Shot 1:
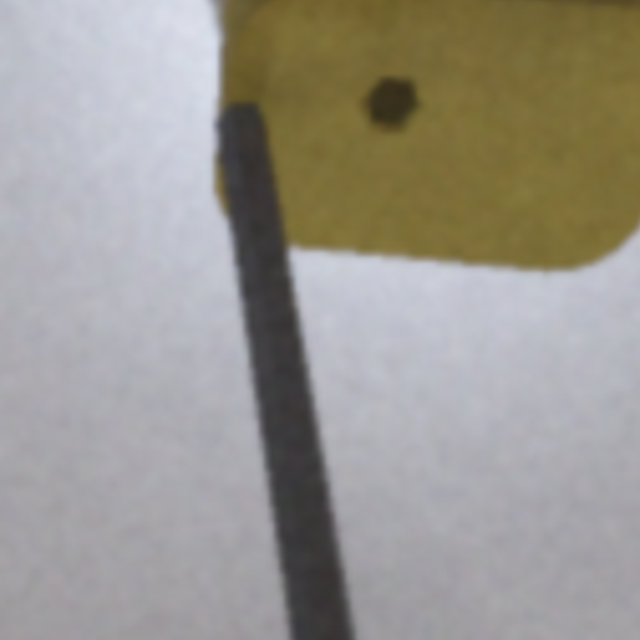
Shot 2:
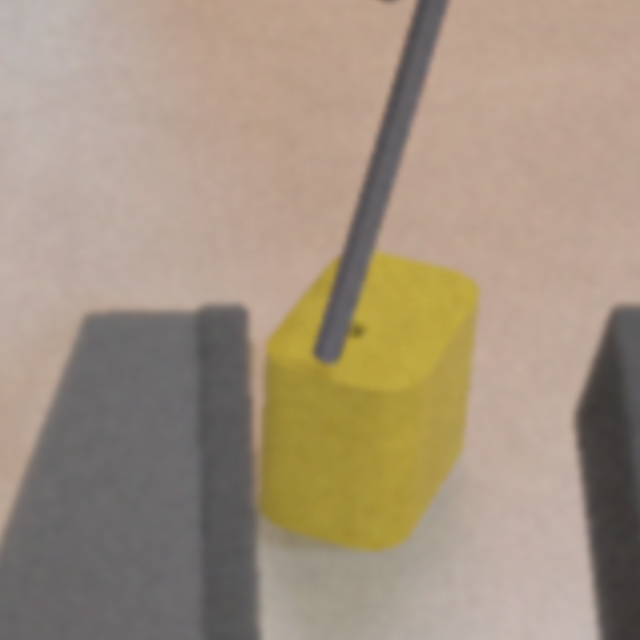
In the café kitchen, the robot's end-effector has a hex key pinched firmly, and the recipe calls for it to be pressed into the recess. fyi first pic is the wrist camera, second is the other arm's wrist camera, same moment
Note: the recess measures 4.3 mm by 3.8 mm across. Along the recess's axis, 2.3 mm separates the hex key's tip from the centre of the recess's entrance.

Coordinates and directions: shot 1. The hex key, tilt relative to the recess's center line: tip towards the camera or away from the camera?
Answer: Towards
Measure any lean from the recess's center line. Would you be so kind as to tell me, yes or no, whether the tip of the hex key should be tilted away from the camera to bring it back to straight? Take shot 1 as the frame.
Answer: Yes
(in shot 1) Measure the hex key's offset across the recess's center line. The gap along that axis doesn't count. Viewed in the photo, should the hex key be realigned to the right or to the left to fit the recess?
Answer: Right
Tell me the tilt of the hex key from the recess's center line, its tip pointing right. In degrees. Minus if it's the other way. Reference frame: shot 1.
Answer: -6
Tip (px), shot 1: (239, 119)
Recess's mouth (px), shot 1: (392, 104)
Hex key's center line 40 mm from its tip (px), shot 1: (305, 530)
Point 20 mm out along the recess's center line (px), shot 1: (405, 248)
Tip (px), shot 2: (325, 358)
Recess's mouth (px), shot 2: (348, 329)
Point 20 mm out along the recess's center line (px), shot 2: (357, 195)
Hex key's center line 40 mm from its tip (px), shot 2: (411, 73)
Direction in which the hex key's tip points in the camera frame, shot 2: [-0.22, 0.86, 0.45]
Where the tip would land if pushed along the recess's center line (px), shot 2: (324, 372)
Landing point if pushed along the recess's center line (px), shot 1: (239, 104)
